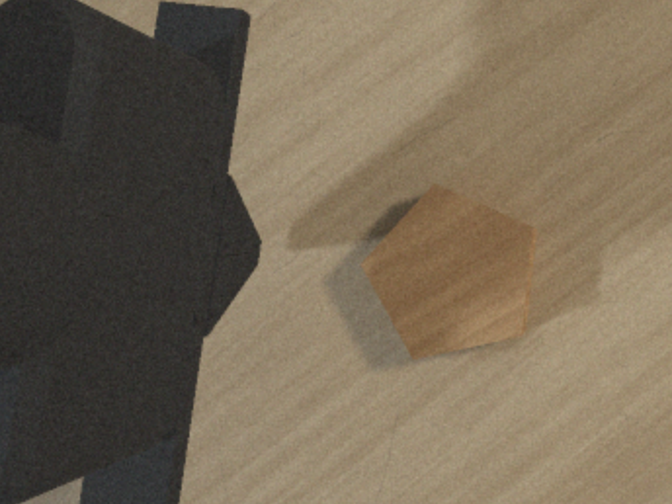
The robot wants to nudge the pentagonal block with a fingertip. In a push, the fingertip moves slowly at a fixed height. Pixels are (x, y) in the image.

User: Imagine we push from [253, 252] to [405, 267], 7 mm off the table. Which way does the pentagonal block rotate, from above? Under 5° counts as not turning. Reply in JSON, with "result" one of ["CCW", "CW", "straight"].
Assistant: {"result": "straight"}
